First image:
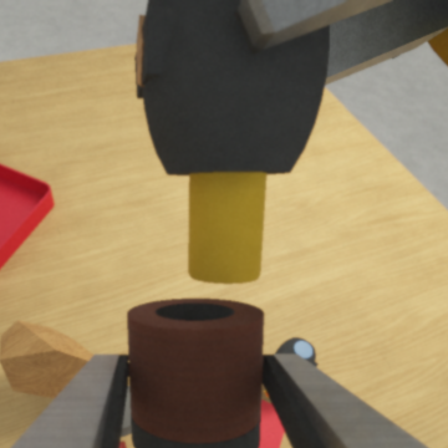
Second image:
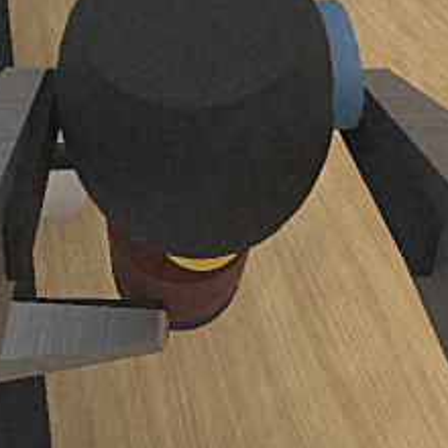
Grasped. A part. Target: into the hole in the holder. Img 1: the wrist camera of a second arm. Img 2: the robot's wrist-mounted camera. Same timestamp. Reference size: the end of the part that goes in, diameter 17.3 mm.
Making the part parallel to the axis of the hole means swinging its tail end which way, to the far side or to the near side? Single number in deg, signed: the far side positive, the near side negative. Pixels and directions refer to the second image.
1
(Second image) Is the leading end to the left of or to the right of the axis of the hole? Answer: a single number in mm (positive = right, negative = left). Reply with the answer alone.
4.3
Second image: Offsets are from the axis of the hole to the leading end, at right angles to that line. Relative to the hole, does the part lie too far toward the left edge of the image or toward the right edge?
It lies too far toward the right edge.
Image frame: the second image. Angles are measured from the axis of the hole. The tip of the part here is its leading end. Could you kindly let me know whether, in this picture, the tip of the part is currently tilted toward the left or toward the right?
The tip is tilted toward the right.
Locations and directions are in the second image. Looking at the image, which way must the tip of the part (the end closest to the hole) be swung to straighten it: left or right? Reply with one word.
left
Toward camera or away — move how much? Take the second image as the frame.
7.0 mm away from the camera.
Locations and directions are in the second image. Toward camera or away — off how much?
7.0 mm toward the camera.
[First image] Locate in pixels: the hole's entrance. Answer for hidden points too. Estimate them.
(194, 311)
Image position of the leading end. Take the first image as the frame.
(223, 276)
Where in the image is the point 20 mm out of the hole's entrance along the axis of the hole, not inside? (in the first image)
(194, 224)
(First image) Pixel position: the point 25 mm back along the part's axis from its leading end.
(227, 166)
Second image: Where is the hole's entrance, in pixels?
(181, 203)
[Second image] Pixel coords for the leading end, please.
(200, 225)
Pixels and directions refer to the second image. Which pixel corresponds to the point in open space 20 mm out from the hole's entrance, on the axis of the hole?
(185, 157)
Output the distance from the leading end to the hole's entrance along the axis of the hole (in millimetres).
7.6
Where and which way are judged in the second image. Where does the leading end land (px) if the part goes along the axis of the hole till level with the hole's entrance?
(198, 240)
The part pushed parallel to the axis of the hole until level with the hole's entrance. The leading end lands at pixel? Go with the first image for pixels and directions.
(223, 307)
